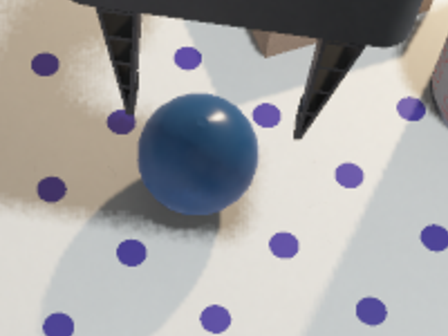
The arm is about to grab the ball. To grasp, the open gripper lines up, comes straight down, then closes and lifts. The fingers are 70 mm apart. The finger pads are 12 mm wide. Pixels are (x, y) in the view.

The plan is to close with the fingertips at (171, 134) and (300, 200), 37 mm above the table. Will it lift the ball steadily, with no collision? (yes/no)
no
